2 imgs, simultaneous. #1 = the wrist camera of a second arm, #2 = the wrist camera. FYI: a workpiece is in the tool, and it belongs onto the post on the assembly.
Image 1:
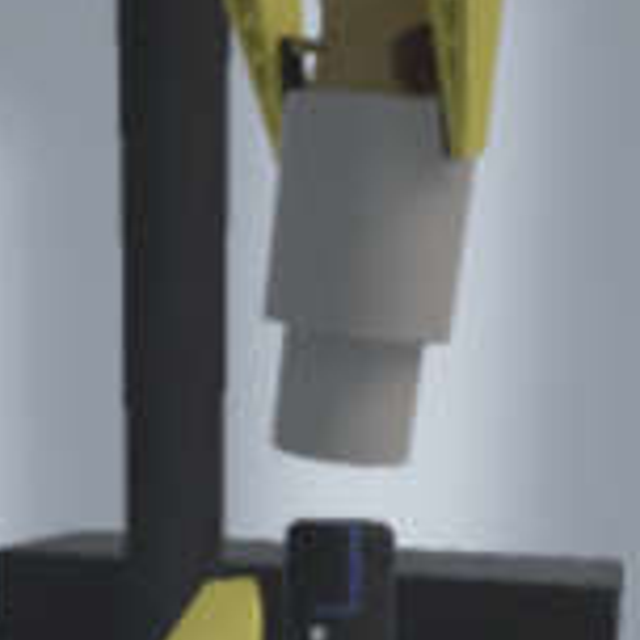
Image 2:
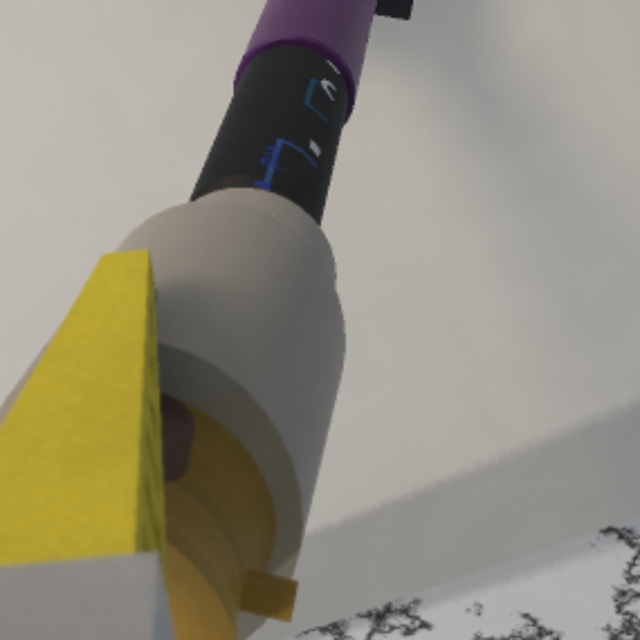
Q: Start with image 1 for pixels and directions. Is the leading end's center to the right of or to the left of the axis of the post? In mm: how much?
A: 0 mm
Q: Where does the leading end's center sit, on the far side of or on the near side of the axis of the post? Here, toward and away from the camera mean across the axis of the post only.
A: Near side
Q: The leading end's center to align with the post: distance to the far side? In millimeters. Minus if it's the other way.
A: 4
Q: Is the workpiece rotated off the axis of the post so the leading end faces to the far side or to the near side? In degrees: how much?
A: Far side, 7°
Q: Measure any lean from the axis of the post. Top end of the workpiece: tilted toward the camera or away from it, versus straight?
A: Toward
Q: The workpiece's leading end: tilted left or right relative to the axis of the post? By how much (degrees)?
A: Left, 6°
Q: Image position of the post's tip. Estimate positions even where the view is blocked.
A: [340, 521]
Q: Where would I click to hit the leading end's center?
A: [339, 453]
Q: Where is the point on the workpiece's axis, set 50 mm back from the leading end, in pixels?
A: [373, 188]
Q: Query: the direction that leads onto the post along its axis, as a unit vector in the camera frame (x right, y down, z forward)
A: [-0.03, 0.99, 0.13]
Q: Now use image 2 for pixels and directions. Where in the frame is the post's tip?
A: [246, 241]
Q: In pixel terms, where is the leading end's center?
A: [247, 270]
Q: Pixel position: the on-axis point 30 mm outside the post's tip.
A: [211, 348]
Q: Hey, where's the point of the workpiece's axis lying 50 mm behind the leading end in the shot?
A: [168, 442]
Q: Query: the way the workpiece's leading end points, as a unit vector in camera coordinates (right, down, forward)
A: [0.19, -0.34, 0.92]
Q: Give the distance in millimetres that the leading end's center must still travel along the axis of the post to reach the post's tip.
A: 14 mm
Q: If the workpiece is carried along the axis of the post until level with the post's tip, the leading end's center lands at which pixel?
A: [261, 225]
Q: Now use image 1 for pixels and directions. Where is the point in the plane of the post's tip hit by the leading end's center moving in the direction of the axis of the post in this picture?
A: [337, 523]
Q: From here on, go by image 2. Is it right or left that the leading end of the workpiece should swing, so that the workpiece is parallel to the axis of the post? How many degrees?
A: Left, 3°
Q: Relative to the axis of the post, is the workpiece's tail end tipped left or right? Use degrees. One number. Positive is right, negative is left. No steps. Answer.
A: -3
